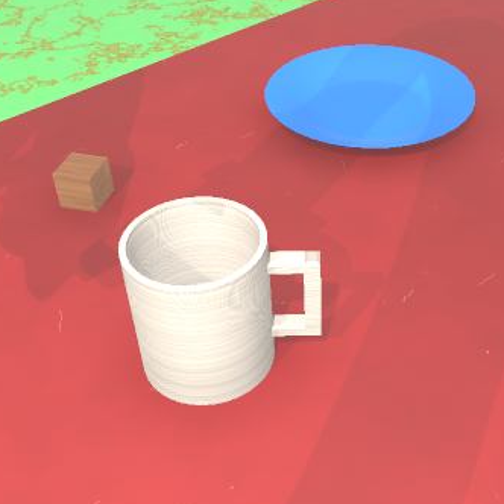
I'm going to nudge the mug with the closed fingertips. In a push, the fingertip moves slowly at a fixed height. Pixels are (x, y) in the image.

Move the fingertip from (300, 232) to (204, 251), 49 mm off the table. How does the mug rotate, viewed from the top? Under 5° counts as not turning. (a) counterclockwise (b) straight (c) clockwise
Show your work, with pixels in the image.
In the image, it goes mostly left.
The center of mass is at (214, 308). Projected to the push's height, it's at (212, 292).
The push's line passes above the center of mass.
Pushing left, above the center of mass, turns it counterclockwise.
Answer: a
